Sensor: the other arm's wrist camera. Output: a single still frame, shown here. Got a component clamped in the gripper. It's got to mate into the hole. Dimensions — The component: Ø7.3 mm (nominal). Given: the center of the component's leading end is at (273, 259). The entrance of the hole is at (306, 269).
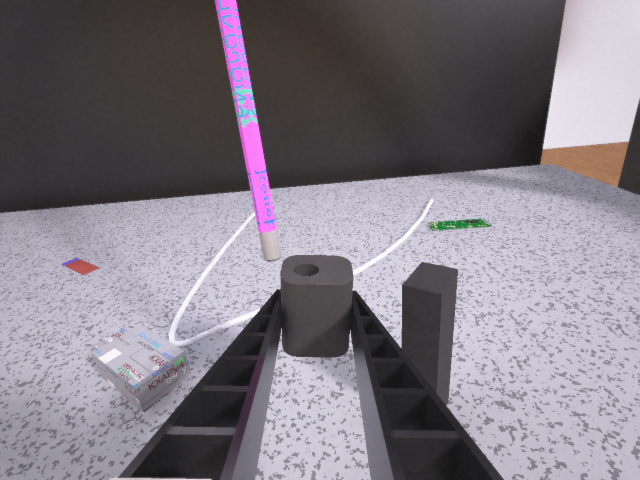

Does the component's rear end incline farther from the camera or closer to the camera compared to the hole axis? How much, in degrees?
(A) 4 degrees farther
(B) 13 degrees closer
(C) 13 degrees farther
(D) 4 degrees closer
C

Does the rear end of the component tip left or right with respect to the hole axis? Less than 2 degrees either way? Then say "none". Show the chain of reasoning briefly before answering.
Leading end at (273, 259)
50 mm back along its center line: (249, 131)
If it were straight, that would be at (268, 130)
The difference has a component of 21.2 px left
At about 2.81 px/mm, that's 21.2 / 2.81 = 7.5 mm
Its rear end leans asin(7.5 / 50) = 9° that way, so its leading end points right
Answer: Left

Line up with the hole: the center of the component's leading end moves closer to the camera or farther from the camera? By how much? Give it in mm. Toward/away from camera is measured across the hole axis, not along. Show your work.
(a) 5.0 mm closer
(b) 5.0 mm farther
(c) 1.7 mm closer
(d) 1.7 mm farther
Leading end at (273, 259), hole at (306, 269)
Gap along the axis ≈ 2.1 mm
Pushed straight in, it lands at (273, 264)
Its miss has a component of 6.0 px farther from the camera
Scale that way ≈ 1.19 px/mm
Offset = 6.0 / 1.19 = 5.0 mm
Answer: a
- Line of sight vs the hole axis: 61 degrees
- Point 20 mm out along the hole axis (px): (306, 222)
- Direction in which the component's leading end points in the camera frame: [0.15, 0.97, 0.20]
